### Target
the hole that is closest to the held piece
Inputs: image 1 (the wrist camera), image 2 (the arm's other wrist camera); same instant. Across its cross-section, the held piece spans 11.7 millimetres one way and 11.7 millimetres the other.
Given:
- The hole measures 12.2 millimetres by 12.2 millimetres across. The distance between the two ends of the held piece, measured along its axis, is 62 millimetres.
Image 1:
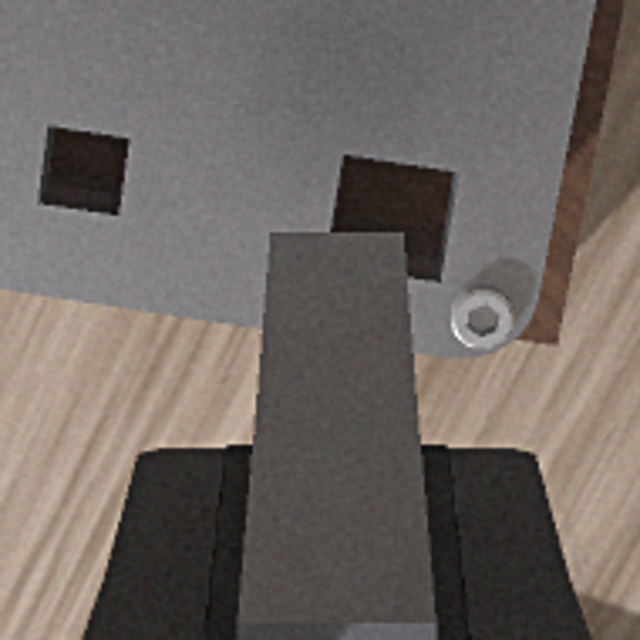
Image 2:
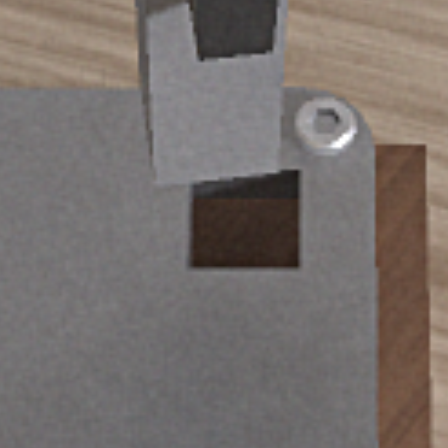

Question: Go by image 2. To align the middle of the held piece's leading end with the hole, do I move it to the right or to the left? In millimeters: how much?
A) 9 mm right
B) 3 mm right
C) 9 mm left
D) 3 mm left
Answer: B

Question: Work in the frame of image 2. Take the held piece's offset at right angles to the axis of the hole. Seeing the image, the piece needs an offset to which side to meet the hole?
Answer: The right

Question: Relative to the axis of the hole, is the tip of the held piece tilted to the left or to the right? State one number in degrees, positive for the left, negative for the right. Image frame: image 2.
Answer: +2.5

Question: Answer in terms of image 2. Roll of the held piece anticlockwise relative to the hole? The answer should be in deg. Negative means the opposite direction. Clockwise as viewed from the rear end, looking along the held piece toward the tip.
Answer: +8.9

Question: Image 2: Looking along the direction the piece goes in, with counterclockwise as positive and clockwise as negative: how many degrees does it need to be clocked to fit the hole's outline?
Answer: -8.9°

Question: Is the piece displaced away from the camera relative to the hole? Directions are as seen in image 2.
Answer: No

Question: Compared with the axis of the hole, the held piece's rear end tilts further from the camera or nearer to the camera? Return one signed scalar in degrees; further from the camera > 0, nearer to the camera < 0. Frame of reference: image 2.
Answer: +1.2

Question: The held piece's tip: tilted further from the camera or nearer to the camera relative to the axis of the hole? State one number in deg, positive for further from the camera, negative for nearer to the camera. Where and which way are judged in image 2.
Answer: -1.2
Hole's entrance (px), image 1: (392,219)
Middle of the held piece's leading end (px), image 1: (336,294)
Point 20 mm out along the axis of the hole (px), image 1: (393,288)
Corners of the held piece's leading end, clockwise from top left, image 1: (270,232), (403,232), (402,354), (271,354)
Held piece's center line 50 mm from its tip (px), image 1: (336,602)
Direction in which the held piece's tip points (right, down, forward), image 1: [0.00, -0.28, 0.96]
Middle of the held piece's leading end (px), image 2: (208,127)
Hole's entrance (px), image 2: (243,218)
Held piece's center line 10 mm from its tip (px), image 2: (208,71)
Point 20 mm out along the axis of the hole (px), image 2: (238,128)
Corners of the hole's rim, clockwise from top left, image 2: (189,169), (300,168), (299,268), (186,268)
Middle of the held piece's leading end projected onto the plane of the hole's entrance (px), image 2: (220,264)
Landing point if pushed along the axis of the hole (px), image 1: (342,188)

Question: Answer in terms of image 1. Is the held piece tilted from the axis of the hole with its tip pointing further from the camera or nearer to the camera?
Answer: Nearer

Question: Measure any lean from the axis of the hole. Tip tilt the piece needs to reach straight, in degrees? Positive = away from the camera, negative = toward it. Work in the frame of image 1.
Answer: +2.5°
